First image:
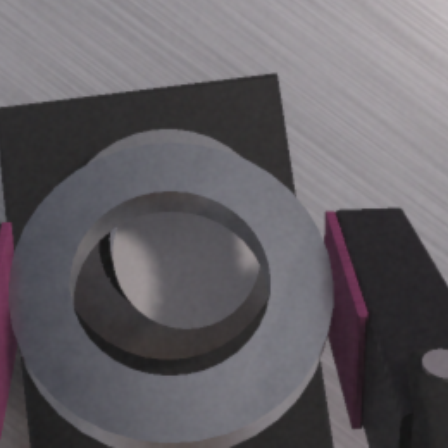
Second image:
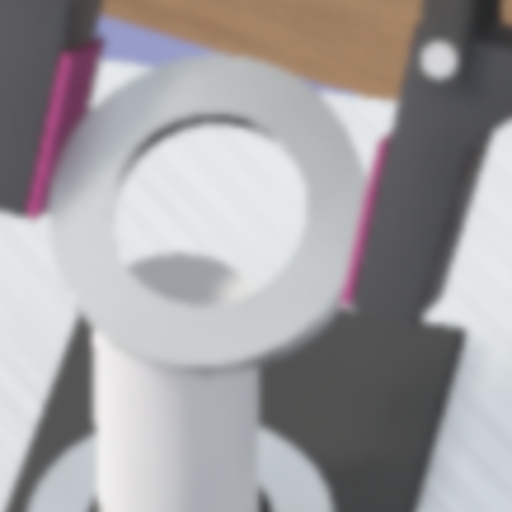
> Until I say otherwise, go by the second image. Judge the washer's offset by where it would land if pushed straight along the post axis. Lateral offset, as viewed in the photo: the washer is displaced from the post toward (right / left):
Right
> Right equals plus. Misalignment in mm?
5.1 mm
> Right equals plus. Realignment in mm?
-5.1 mm
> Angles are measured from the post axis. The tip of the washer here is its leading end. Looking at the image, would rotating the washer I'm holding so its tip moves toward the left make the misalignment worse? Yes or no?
No
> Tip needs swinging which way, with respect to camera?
Toward the camera.
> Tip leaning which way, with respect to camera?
Away from the camera.
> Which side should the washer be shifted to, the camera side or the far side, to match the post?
The camera side, 3.7 mm.
